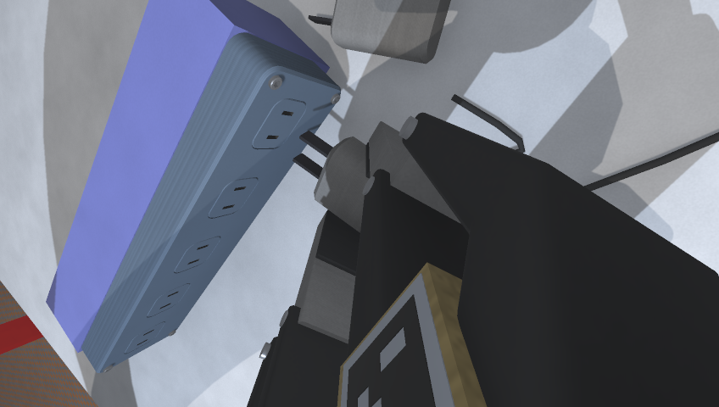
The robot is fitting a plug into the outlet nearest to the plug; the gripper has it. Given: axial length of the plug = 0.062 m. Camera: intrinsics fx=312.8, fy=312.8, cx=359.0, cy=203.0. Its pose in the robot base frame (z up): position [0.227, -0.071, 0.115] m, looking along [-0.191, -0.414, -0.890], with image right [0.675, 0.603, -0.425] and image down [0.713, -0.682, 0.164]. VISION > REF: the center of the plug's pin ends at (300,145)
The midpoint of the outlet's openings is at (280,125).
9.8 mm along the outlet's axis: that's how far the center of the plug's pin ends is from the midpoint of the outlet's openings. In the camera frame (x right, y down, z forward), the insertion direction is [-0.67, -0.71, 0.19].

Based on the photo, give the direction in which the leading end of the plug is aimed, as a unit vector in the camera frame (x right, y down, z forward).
[-0.81, -0.58, 0.12]
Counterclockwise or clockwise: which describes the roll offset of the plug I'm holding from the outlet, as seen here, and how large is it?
Counterclockwise, 20.0°.
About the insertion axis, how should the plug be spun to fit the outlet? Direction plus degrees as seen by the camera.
CW 20.0°
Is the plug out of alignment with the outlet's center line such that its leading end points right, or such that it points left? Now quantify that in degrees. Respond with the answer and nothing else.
left, 11.0°
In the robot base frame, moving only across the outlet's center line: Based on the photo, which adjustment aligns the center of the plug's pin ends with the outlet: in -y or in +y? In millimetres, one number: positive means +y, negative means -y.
2.3
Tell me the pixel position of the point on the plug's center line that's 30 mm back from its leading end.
(356,185)
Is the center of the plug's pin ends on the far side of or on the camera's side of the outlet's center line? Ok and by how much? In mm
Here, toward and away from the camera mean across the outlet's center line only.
far side, 6.0 mm
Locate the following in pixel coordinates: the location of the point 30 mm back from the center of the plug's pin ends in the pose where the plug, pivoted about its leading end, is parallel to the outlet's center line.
(346,194)
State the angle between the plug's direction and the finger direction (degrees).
69.9°
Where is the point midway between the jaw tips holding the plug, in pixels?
(367,189)
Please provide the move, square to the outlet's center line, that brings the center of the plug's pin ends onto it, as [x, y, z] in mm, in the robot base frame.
[0.0, 2.3, 5.6]
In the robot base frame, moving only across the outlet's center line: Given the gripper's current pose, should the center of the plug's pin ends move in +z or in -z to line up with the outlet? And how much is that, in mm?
+z, 5.6 mm
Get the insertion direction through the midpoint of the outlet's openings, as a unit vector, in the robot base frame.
[-1.00, 0.00, 0.00]
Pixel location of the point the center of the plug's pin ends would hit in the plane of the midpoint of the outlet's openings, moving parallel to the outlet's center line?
(285,130)
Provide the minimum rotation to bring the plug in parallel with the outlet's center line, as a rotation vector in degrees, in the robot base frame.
[0, -8, -8]
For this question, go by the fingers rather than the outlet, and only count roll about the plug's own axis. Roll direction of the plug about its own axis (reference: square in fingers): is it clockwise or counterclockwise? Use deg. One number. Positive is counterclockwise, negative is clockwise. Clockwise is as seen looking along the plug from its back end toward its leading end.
20.0
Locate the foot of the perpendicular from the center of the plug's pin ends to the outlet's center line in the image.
(294,141)
